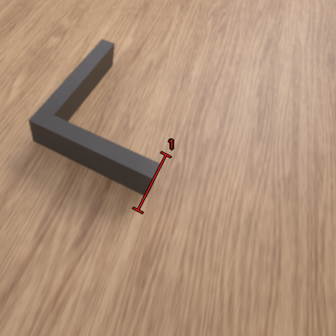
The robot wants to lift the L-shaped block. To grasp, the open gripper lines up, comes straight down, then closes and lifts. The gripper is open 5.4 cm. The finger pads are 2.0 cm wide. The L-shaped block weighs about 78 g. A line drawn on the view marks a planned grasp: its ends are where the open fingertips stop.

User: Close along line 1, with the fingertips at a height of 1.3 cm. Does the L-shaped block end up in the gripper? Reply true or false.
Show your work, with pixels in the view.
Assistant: Open fingertips: (137, 210) and (166, 154)
Way in: clear.
The fingers overlap it by 1.5 cm from their tips.
Width at the pads: 1.3 cm
Once gripped, the pads press on it head-on.
Weight: about 78 g
Center of mass: (85, 114), 7.9 cm horizontally from the middle of where it's gripped
The pads can hold that.
Answer: true
